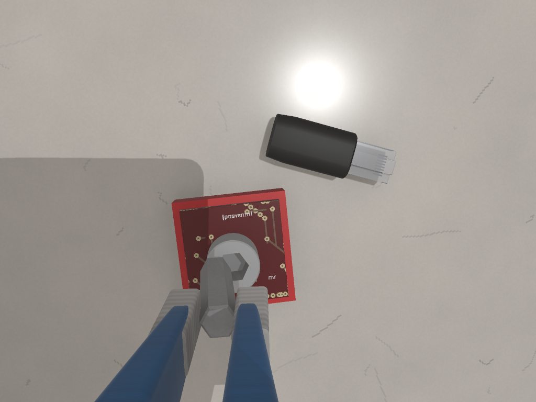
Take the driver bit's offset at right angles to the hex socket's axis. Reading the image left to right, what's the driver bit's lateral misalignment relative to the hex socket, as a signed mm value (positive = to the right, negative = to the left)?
-5 mm

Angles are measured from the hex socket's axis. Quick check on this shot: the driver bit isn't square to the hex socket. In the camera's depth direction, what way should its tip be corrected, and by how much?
Away from the camera, 4°

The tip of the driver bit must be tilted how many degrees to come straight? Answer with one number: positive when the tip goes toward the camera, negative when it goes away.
-4°

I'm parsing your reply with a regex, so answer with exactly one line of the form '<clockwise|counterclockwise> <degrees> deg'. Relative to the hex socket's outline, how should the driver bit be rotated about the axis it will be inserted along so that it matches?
counterclockwise 4 deg

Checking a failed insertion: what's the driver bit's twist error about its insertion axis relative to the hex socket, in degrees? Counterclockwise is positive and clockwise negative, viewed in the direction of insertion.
-4°

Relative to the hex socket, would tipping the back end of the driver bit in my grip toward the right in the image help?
No

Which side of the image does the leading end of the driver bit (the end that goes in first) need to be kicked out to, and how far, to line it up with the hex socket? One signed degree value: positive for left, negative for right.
-4°
